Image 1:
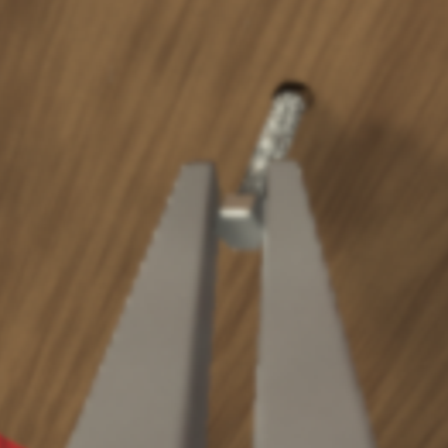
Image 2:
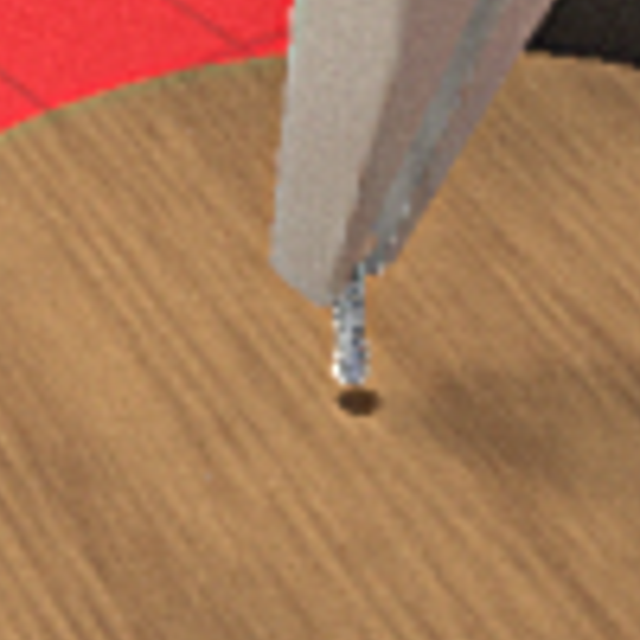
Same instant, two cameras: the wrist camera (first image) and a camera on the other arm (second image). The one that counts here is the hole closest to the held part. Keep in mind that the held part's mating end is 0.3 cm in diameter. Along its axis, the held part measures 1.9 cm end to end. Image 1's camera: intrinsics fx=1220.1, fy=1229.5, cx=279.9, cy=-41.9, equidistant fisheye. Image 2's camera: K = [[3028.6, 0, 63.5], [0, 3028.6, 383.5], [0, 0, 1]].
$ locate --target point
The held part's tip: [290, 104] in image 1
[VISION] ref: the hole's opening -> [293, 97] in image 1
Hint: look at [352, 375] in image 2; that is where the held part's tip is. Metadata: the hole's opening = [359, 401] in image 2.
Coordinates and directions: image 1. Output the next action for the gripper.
Swing the held part's back end 9 degrees right, pivoting on its leading end. Shift the held part 1 mm to the far side. Then slide it straight in.
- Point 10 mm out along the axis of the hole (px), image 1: [285, 160]
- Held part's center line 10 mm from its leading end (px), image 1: [264, 167]
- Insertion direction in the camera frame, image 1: [0.08, -0.51, 0.86]
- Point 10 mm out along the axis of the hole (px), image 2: [368, 317]
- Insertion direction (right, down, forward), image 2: [-0.02, 0.80, 0.61]
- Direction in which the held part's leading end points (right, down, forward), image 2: [0.10, 0.72, 0.69]
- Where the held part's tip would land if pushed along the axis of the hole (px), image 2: [350, 397]
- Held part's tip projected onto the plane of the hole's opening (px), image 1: [292, 88]
